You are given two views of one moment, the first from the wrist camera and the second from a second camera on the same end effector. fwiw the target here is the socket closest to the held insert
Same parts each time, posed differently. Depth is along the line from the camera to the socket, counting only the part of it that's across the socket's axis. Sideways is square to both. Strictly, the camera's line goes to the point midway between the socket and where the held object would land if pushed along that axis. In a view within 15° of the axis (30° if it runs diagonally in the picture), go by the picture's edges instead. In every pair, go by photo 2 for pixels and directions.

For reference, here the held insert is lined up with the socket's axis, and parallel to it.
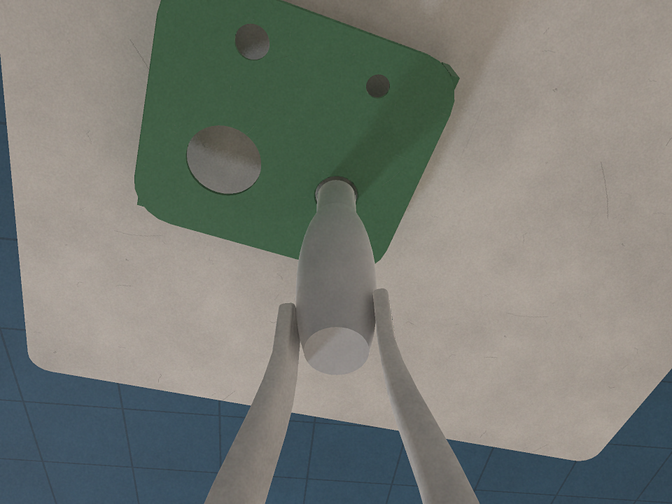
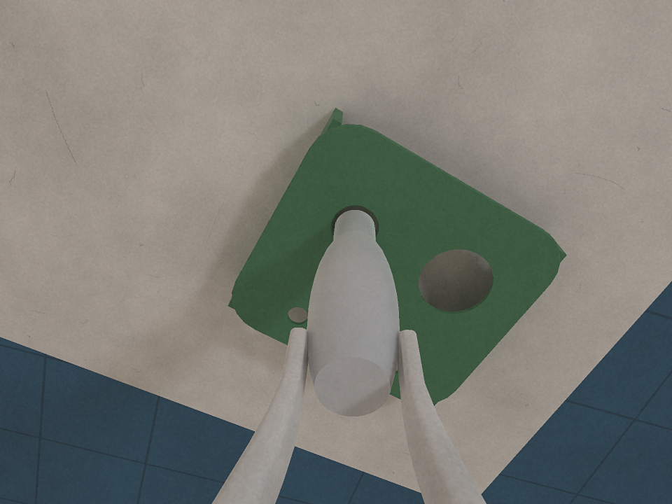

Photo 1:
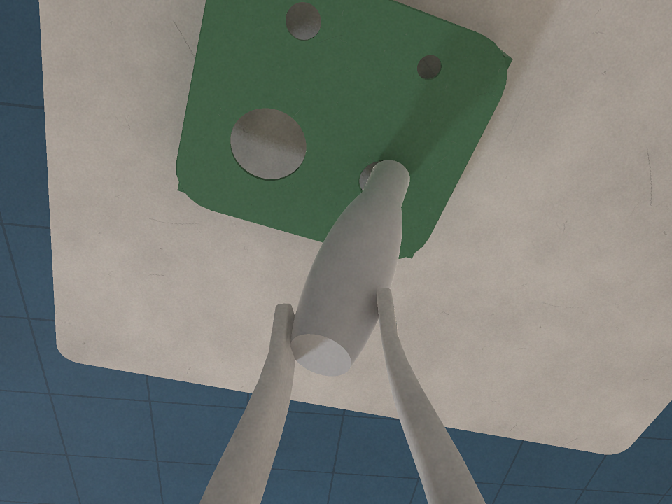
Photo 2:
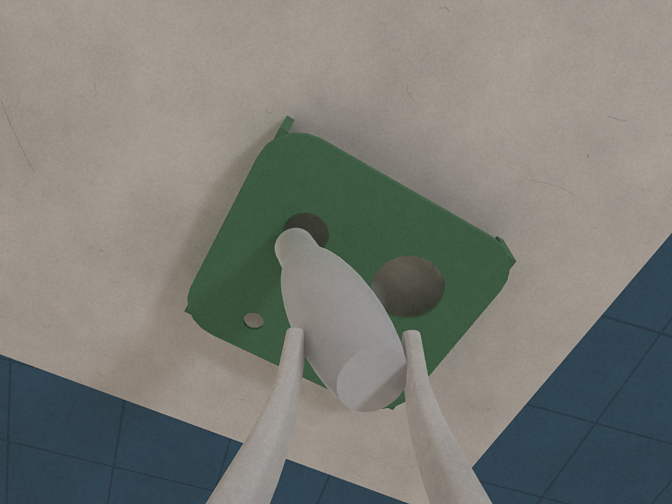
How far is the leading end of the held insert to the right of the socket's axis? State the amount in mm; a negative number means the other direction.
-2.8
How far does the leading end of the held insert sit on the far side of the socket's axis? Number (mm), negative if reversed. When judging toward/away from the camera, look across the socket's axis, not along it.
3.7
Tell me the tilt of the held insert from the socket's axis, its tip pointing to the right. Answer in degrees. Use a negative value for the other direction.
-16
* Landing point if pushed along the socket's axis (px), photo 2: (295, 242)

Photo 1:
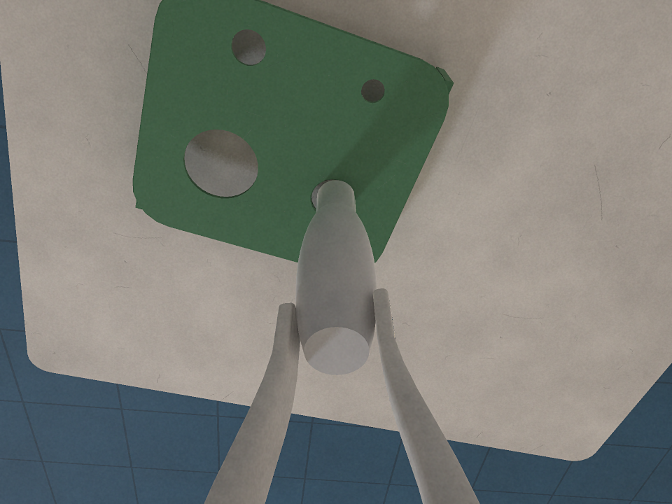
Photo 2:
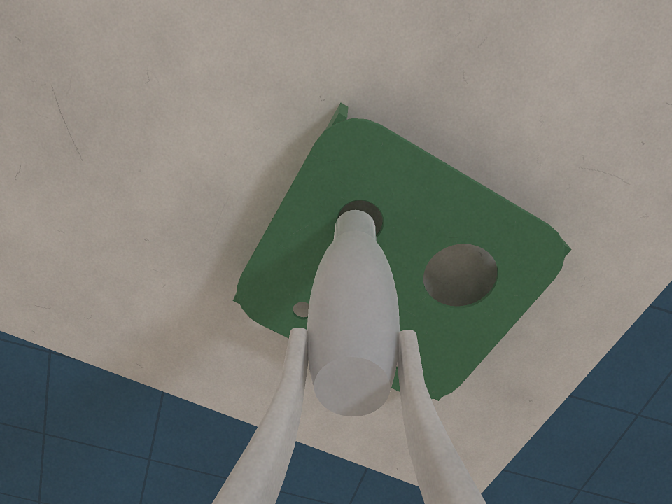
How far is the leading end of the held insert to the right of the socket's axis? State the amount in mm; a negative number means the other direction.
-1.6
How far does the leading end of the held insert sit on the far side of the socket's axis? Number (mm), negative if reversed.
1.5
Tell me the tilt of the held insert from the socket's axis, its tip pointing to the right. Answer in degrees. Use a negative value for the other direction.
0
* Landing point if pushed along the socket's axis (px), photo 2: (355, 226)

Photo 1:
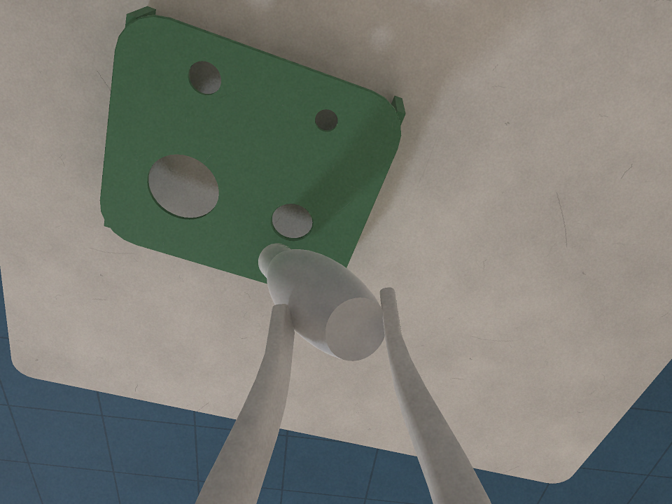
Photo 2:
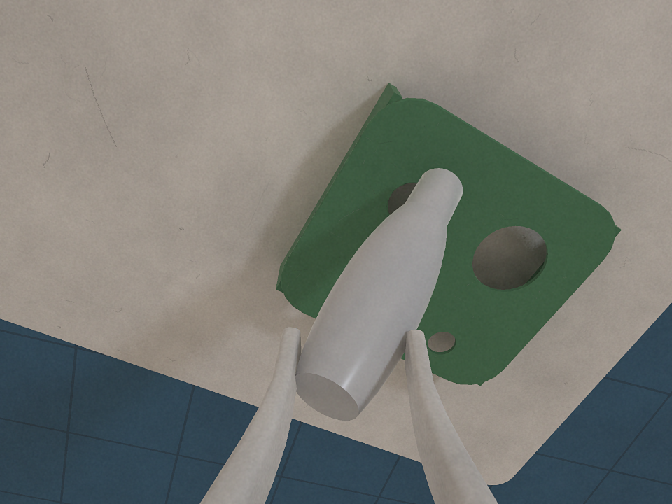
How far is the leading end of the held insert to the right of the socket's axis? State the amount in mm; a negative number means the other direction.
11.0
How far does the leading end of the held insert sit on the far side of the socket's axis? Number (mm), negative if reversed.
-5.7
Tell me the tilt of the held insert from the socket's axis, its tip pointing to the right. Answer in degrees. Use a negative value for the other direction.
31
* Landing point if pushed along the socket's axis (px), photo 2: (436, 176)

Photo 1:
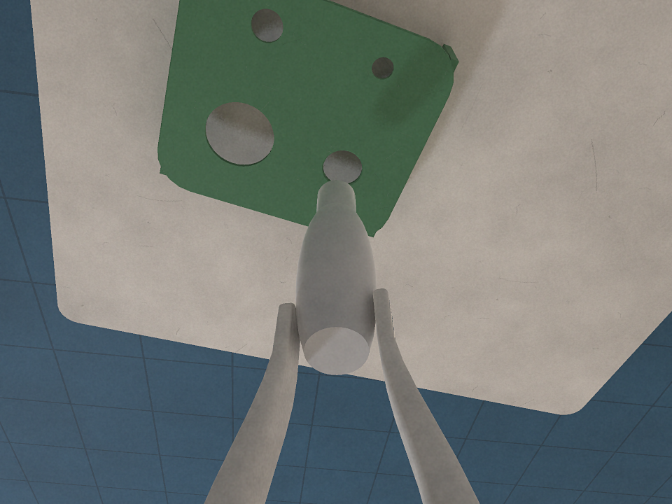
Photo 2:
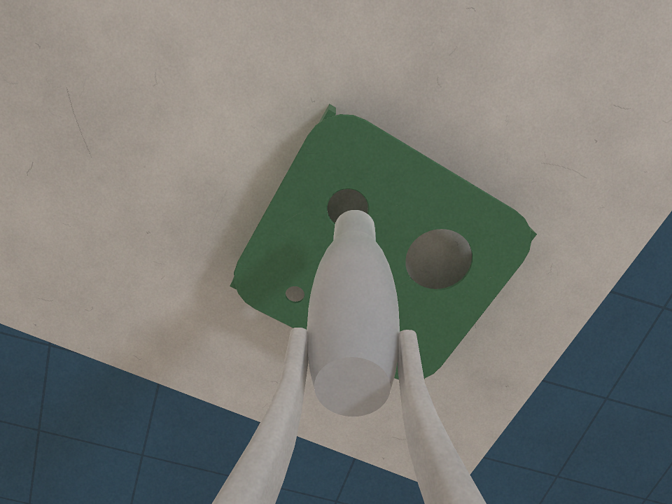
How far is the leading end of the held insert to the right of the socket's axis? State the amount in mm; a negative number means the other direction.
2.0
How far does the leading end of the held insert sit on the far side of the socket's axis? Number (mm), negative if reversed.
0.3
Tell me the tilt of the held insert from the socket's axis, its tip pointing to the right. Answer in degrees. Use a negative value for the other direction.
2
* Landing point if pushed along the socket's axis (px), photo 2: (353, 209)
